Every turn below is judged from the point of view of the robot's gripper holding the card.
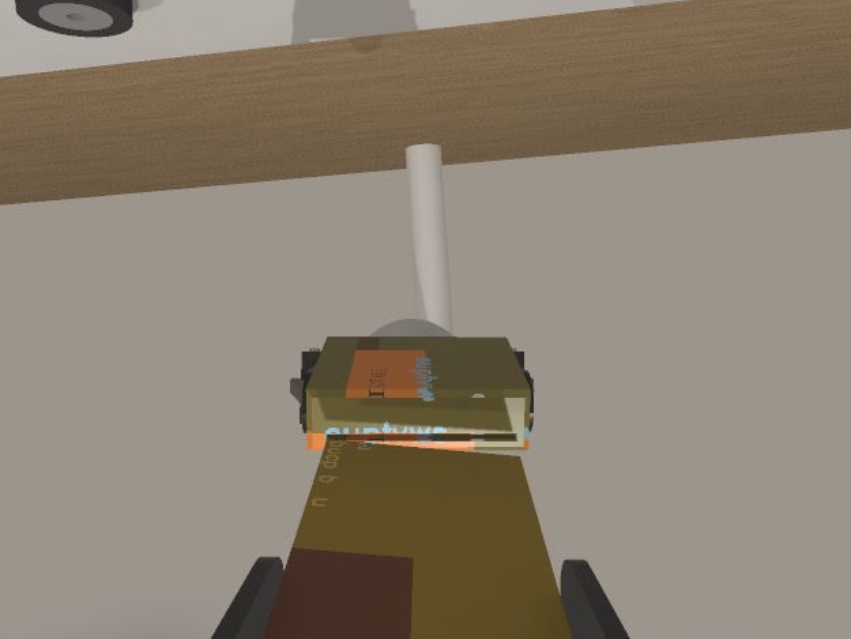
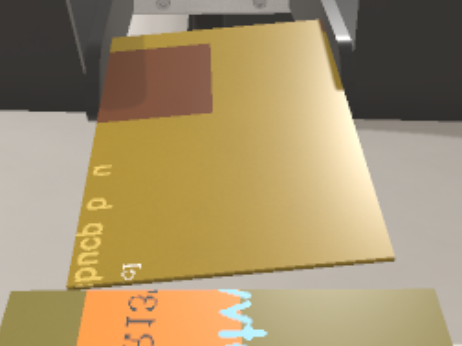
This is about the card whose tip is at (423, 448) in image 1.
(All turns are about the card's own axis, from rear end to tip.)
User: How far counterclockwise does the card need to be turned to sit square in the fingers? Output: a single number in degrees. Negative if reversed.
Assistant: 4.8
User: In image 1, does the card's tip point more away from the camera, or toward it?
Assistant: away
